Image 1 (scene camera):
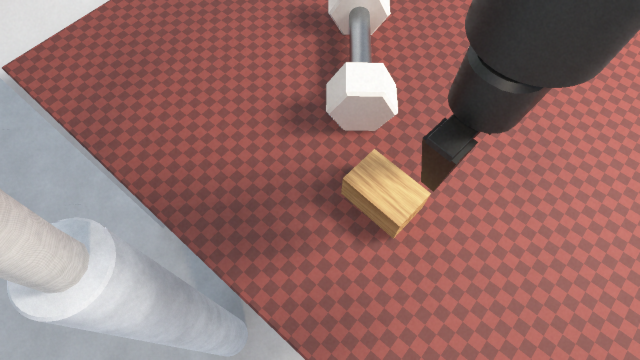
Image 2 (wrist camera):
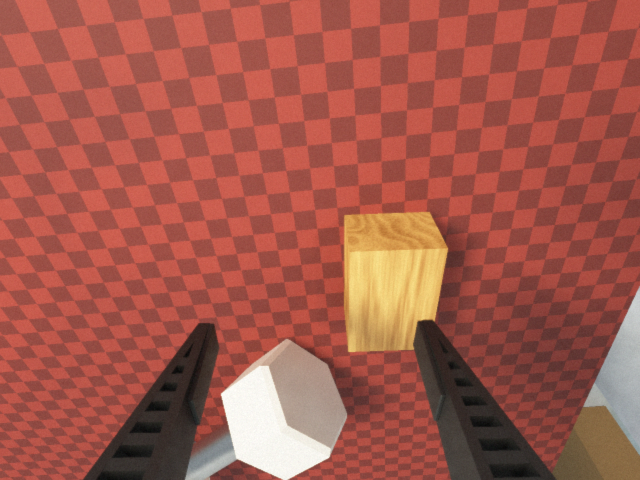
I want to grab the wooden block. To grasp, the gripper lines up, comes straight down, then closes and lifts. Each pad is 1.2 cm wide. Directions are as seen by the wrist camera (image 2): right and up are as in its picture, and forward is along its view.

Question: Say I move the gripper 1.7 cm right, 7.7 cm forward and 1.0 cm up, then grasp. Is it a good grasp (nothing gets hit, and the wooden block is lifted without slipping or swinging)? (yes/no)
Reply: no

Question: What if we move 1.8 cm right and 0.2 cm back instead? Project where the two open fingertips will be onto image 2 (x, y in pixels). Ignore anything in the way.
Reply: (269, 337) and (470, 334)

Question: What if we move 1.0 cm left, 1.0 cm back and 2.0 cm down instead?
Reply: (178, 405) and (392, 401)
